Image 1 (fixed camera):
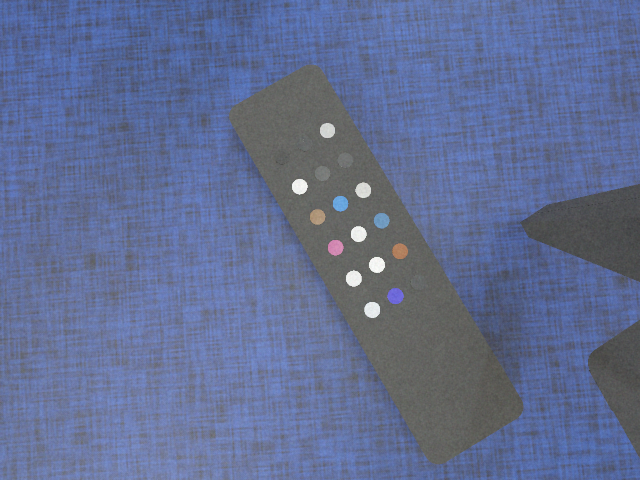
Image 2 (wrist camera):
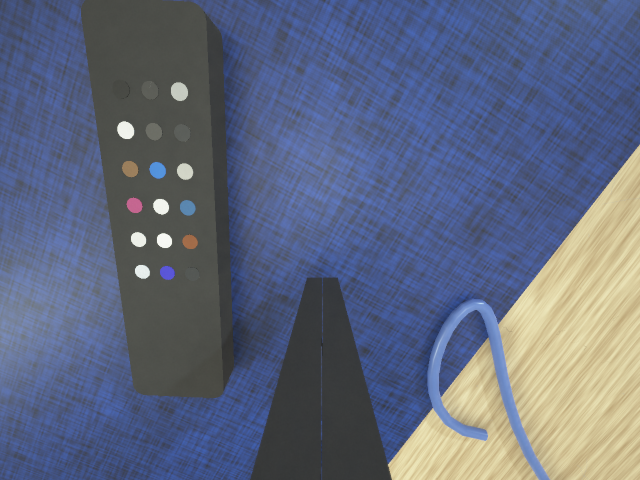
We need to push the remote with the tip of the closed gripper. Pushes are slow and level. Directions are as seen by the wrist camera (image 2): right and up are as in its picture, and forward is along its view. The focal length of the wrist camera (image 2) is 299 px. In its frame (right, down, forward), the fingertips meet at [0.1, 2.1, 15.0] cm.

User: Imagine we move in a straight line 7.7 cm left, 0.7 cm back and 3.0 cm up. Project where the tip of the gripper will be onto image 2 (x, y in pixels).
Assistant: [162, 222]

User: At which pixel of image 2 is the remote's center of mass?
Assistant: [173, 227]

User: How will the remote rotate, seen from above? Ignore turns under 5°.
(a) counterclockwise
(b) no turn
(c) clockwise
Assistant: b

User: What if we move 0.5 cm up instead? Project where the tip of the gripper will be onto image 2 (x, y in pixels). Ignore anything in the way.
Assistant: [322, 271]
